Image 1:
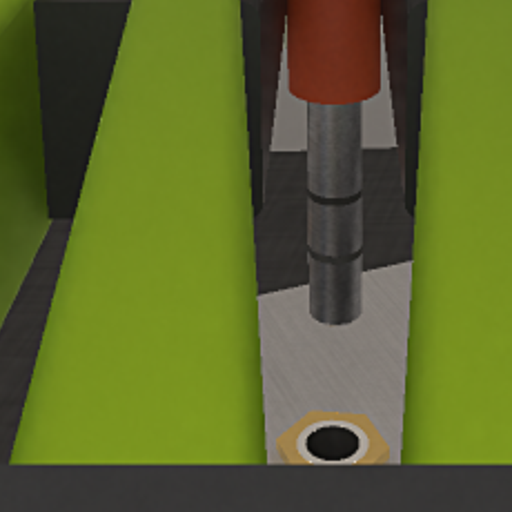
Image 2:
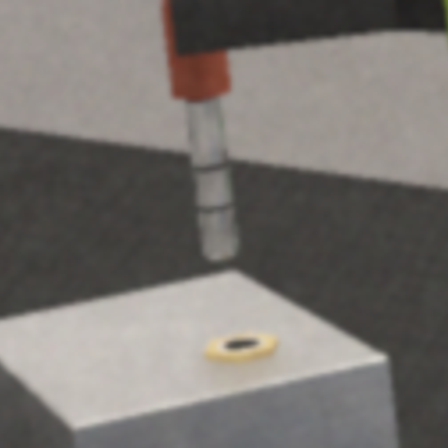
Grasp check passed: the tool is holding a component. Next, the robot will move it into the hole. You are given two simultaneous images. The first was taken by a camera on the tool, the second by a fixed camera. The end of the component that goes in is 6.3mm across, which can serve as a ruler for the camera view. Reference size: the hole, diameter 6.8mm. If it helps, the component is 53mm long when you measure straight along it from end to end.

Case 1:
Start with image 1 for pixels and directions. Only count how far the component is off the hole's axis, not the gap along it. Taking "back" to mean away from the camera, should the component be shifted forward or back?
forward
